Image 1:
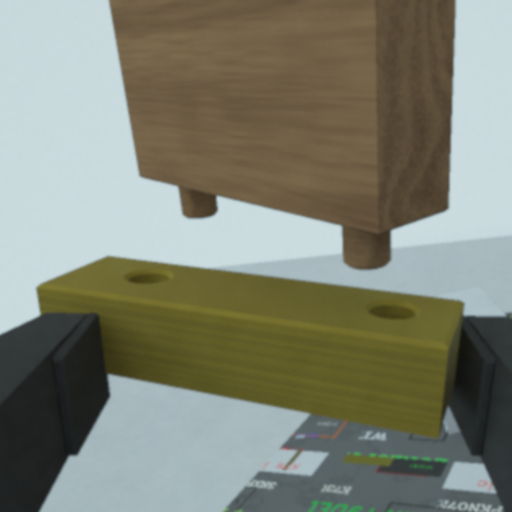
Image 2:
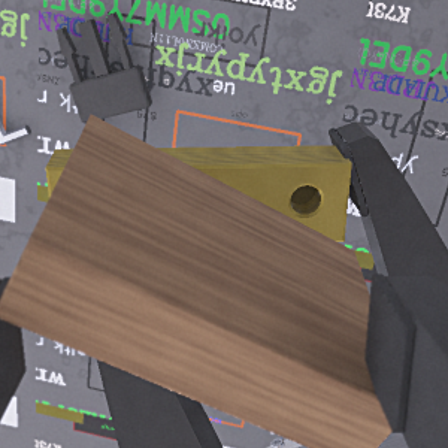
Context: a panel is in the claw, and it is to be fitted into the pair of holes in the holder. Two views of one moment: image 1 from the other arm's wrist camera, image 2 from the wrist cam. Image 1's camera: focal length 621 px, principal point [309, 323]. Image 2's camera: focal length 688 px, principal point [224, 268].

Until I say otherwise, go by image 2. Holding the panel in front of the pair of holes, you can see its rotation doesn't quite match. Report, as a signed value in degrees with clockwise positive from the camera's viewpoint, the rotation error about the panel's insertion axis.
+29 degrees
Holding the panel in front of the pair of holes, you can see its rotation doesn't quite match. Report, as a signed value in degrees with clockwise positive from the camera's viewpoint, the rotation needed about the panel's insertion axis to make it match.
-29 degrees
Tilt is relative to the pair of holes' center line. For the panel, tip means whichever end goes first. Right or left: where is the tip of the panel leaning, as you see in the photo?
right
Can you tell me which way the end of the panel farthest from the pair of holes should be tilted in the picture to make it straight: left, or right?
Right
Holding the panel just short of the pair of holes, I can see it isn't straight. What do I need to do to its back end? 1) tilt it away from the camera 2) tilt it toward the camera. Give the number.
2
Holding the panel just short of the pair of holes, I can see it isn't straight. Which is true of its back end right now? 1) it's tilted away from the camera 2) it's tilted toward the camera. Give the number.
1
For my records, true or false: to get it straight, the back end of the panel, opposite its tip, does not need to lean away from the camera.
True
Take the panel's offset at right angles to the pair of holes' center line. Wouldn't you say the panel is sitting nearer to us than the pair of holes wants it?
Yes
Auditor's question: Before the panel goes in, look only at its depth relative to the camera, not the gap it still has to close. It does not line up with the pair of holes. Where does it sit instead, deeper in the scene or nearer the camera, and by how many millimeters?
Nearer the camera, 4.8 mm
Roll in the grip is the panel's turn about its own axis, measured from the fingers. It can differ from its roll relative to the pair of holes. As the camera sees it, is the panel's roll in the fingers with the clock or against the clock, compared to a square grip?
with the clock
